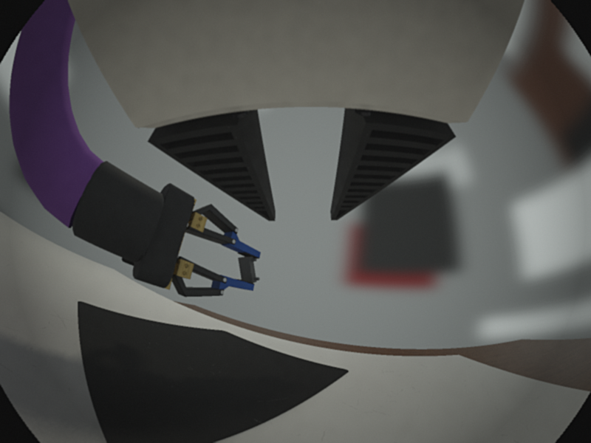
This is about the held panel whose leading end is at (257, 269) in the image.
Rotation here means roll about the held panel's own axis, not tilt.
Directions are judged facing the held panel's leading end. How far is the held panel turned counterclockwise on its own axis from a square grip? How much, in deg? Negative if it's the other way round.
25
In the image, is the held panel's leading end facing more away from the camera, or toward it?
Toward
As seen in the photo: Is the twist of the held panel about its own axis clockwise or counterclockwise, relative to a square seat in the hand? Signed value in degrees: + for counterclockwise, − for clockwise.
25
